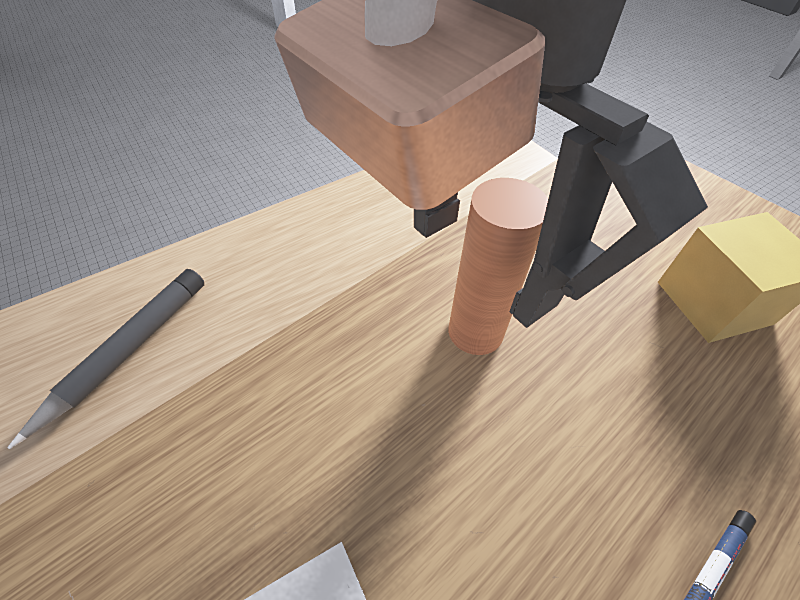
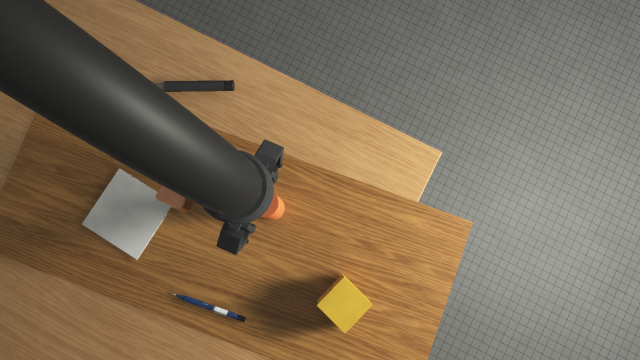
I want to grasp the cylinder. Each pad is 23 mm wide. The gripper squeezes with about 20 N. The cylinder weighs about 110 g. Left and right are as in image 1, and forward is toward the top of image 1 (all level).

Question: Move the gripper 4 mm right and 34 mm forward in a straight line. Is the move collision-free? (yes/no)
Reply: no
